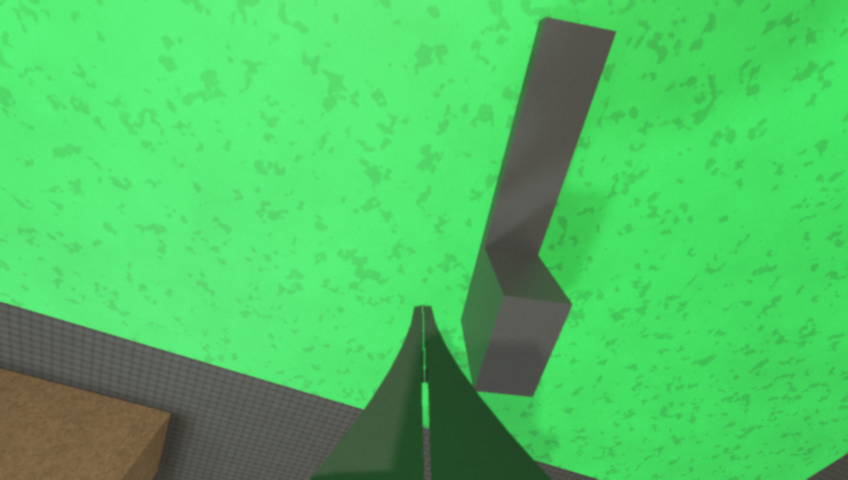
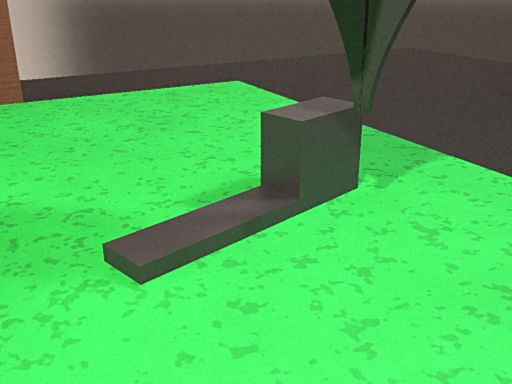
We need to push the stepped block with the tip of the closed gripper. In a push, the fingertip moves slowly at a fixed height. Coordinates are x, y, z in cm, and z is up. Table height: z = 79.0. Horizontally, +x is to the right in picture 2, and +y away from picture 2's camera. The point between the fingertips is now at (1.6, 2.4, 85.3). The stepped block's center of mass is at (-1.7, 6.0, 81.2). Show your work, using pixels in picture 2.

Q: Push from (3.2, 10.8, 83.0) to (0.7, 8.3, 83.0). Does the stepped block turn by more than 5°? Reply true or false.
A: Center of mass: (289, 168)
Path: (362, 117) to (328, 127)
Looking along the push, its line passes 0.1 cm left of the center of mass.
That leaves almost no lever to turn it.
Answer: false
